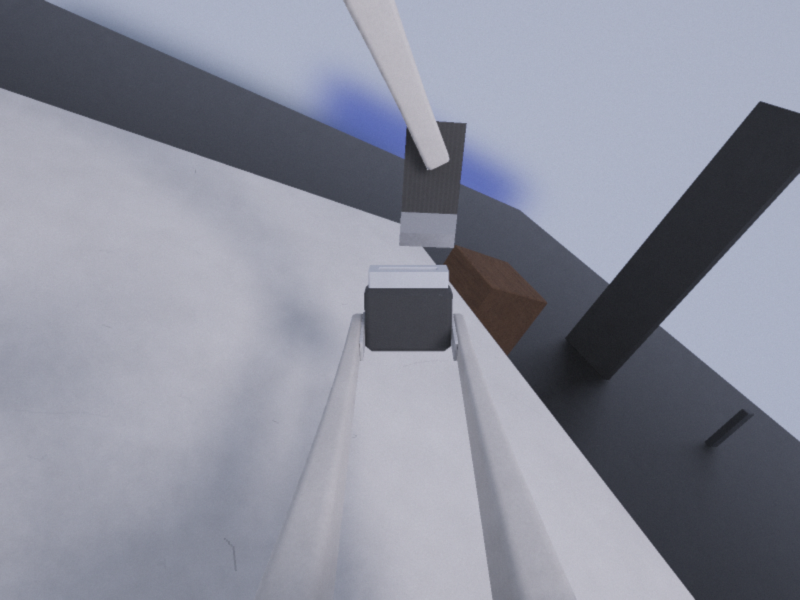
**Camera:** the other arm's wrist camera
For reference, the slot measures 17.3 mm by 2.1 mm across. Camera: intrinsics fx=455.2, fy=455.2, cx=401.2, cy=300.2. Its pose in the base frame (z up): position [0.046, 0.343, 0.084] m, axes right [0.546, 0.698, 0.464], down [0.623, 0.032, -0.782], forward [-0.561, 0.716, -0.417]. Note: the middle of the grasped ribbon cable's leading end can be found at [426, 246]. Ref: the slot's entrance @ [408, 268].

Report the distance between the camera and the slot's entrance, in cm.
13.8 cm

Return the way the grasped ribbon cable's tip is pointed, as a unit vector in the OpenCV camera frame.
[-0.06, 0.93, 0.37]

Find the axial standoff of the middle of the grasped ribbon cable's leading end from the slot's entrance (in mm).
6.6 mm

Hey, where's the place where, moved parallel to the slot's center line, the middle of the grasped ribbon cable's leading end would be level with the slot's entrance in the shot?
[426, 268]

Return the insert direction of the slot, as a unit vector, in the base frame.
[0.42, 0.25, -0.87]

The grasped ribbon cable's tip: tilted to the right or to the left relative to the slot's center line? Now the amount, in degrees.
Left, 4°

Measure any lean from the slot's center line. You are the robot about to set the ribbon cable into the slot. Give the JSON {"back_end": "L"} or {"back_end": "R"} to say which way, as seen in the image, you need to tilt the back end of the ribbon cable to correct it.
{"back_end": "L"}

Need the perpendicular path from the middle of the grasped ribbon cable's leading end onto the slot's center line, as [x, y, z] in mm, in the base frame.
[-2.7, -4.0, -2.5]

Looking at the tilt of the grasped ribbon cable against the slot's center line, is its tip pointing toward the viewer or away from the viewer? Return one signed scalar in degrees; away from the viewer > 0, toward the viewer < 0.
3

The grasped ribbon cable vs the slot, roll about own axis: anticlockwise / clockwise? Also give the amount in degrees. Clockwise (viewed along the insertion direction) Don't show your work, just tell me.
Anticlockwise, 5°

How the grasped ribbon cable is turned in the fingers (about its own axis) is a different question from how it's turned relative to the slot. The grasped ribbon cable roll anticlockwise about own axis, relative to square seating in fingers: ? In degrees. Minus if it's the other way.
5

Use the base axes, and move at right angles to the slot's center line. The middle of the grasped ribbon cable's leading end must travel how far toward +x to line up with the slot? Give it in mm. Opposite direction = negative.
-2.7

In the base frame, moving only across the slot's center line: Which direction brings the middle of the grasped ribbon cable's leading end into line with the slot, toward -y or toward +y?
-y

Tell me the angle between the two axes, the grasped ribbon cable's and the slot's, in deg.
5°
